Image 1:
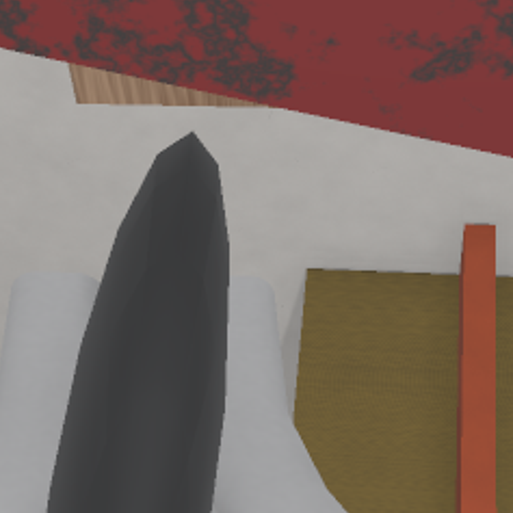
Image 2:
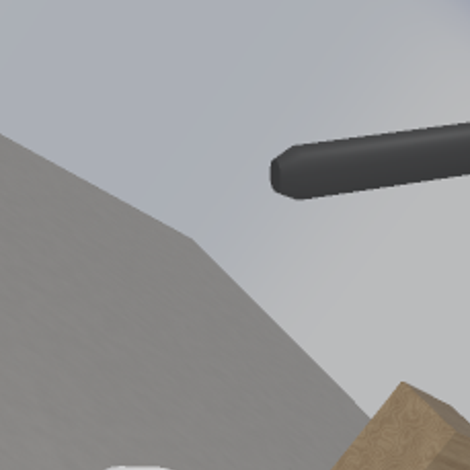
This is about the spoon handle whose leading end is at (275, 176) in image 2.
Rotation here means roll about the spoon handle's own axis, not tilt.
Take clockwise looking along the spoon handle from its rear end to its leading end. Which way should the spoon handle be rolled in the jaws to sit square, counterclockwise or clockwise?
Counterclockwise

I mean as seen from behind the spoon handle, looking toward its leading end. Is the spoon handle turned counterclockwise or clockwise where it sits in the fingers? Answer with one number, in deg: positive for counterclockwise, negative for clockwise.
-9

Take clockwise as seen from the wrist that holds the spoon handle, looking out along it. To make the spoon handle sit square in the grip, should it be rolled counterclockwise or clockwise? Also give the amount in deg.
Counterclockwise, 9°

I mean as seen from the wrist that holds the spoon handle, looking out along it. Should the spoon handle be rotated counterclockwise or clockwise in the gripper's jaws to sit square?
Counterclockwise
